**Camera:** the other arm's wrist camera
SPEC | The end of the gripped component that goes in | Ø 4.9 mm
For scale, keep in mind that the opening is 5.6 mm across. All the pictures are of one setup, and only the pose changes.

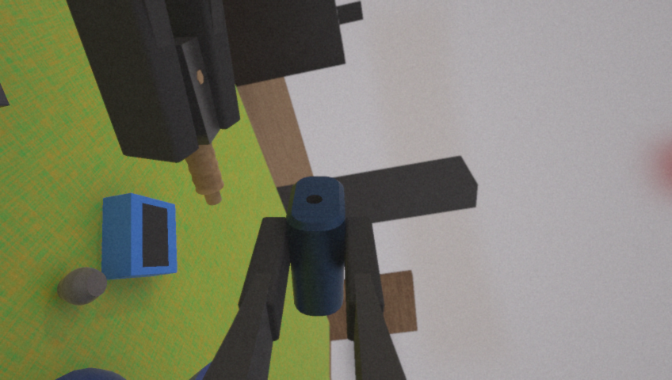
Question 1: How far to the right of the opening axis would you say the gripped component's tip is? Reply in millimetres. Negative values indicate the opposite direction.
-32
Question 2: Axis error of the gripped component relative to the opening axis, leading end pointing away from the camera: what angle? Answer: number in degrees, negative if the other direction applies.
+2

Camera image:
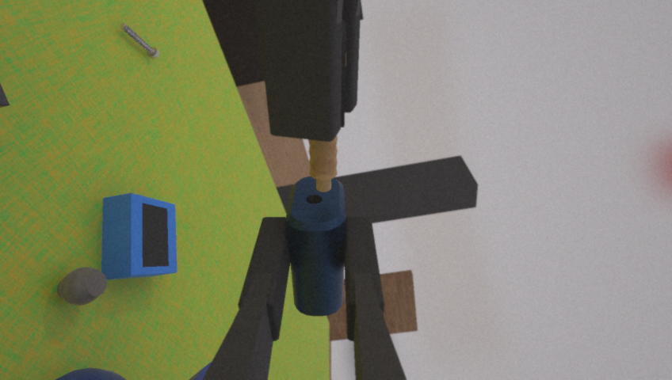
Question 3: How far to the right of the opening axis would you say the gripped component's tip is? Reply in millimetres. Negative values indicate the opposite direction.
+3
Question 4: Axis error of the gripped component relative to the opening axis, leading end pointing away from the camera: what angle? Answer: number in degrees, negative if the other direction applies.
0

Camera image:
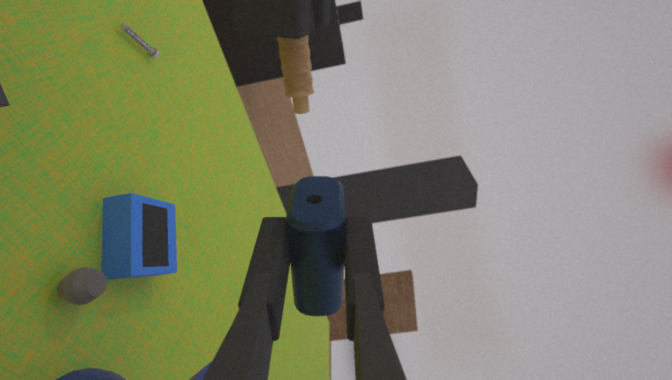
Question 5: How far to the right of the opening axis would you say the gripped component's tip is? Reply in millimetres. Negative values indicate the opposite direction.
-3
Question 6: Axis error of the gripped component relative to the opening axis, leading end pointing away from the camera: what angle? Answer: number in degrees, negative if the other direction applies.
-2

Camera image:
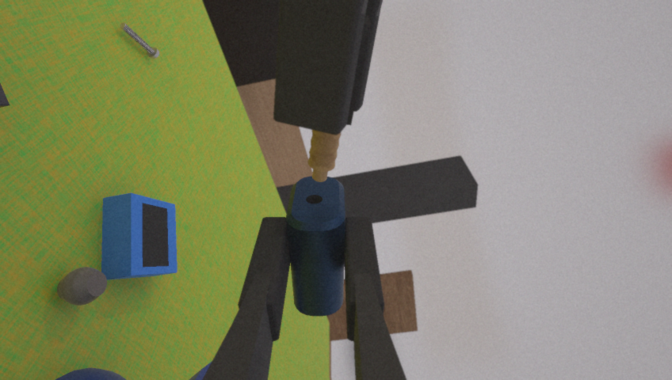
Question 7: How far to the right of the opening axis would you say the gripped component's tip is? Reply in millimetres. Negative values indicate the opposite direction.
+2
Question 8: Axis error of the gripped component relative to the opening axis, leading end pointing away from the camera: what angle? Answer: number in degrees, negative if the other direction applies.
+7

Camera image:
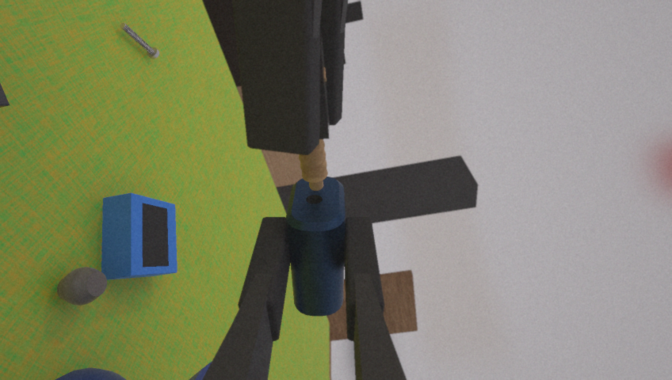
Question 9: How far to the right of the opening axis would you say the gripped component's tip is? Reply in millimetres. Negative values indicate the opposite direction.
+1
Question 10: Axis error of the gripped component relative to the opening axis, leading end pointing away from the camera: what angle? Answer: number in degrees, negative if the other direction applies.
+11

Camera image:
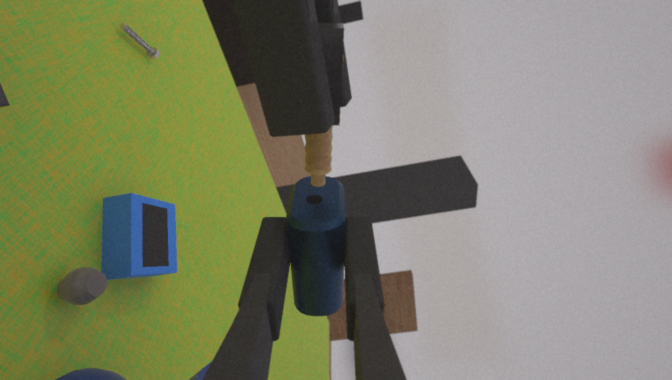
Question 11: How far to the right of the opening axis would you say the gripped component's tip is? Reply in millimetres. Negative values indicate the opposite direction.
+2
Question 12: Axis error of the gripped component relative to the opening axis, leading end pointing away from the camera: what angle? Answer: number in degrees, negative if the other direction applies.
0

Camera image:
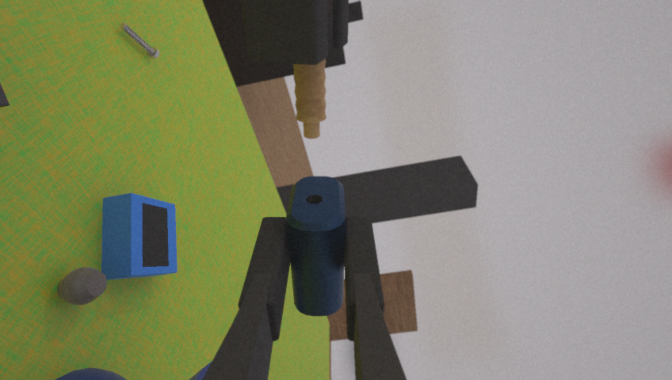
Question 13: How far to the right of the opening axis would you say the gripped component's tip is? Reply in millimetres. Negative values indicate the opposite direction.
0
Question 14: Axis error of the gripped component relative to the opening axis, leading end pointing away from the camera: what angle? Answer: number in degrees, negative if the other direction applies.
0

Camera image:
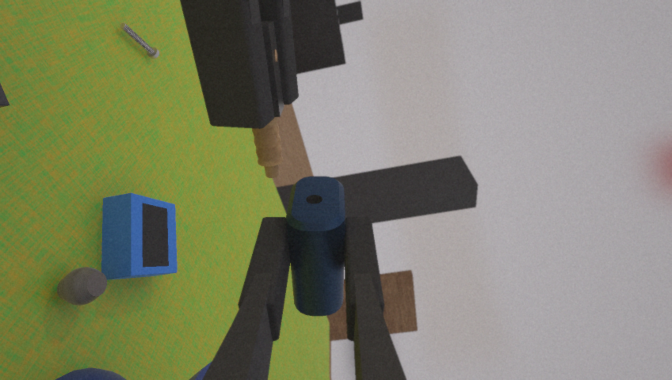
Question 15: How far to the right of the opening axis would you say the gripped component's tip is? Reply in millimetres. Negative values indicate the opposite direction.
-14
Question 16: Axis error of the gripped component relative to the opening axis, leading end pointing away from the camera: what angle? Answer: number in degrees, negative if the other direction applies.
-1
